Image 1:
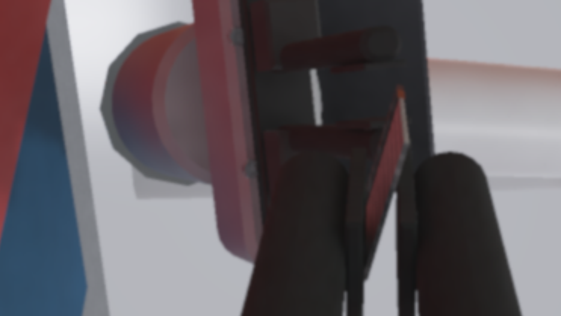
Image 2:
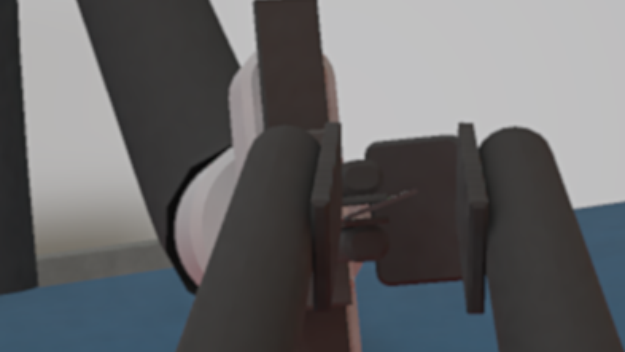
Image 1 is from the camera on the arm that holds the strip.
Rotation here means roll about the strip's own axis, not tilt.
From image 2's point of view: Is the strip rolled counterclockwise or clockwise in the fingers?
Counterclockwise
